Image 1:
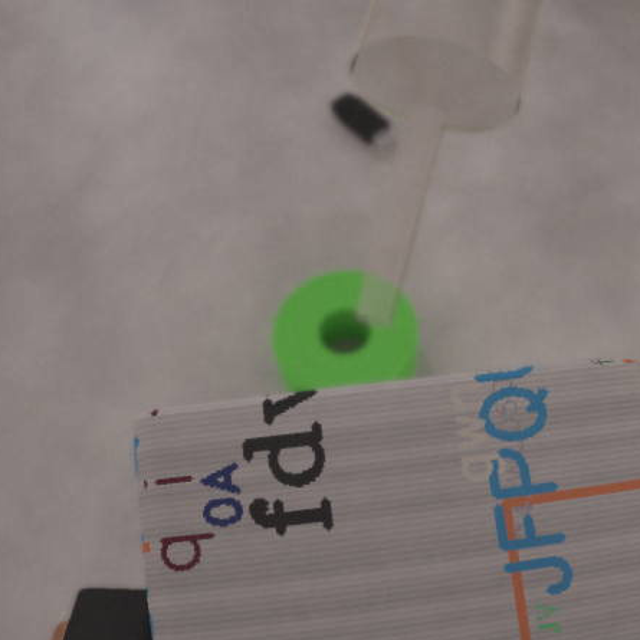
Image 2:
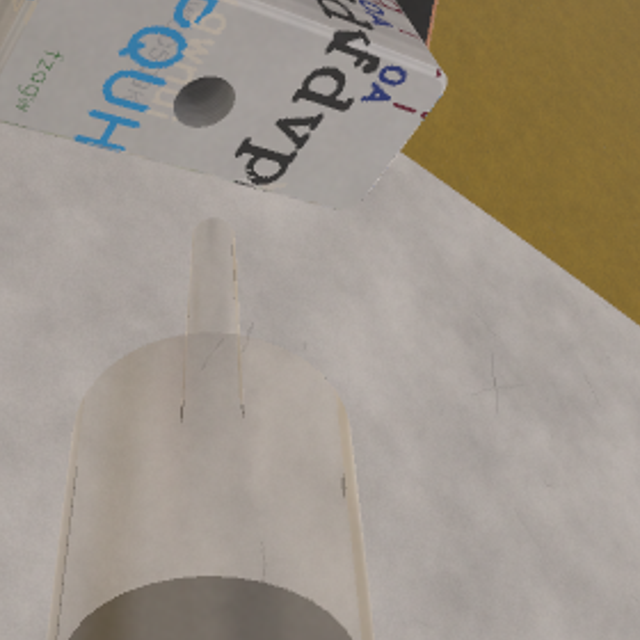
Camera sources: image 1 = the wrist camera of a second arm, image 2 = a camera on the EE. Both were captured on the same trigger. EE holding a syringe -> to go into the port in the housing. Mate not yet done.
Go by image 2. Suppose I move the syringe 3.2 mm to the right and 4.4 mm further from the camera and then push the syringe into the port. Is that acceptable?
Not yet. That move goes the wrong way. Swing the syringe's rear end 11 degrees to the right and 17 degrees further from the camera, pivoting on its tip. Move the syringe 3.2 mm to the right and 4.4 mm nearer to the camera. Then guide it straight in.
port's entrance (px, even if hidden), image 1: (406, 406)
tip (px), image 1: (373, 321)
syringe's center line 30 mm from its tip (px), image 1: (450, 28)
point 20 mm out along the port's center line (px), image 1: (374, 165)
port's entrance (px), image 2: (204, 102)
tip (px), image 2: (213, 236)
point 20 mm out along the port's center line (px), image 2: (290, 294)
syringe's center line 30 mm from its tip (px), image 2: (211, 534)
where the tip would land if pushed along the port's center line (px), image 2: (182, 160)
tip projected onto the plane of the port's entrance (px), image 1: (387, 423)
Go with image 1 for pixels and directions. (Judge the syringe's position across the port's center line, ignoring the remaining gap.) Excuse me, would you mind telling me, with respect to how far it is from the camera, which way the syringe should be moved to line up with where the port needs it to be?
Nearer the camera
